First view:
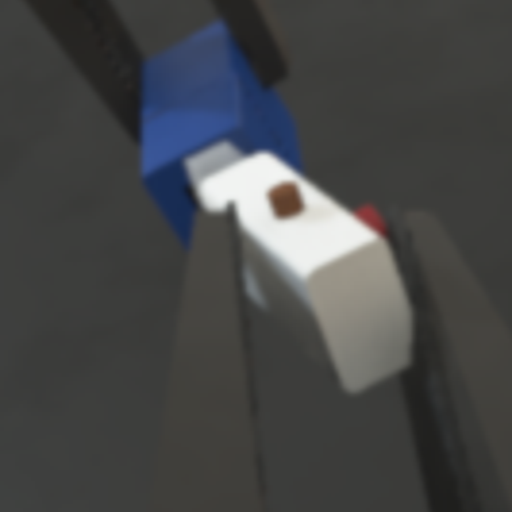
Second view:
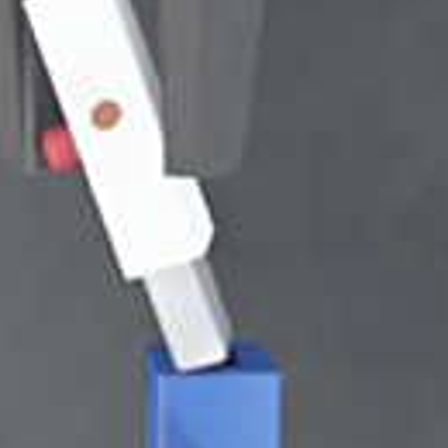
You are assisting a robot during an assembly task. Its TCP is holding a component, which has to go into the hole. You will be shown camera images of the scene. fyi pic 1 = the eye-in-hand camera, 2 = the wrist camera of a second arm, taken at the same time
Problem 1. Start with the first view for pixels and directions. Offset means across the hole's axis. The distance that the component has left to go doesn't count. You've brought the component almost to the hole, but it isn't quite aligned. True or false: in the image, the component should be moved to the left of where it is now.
False

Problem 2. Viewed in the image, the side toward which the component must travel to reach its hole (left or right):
Right

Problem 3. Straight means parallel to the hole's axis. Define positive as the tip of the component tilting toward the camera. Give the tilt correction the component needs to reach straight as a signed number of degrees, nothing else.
10

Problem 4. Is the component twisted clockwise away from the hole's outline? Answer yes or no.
Yes

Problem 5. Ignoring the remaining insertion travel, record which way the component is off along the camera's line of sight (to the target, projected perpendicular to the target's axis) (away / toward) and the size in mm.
Toward, 2.8 mm

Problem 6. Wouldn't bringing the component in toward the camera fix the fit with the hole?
No

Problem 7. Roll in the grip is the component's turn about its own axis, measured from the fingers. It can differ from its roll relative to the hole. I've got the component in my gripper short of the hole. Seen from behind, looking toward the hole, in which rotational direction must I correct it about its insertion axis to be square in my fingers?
Clockwise

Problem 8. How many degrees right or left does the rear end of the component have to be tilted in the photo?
17° left.

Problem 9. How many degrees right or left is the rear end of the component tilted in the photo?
17° right.
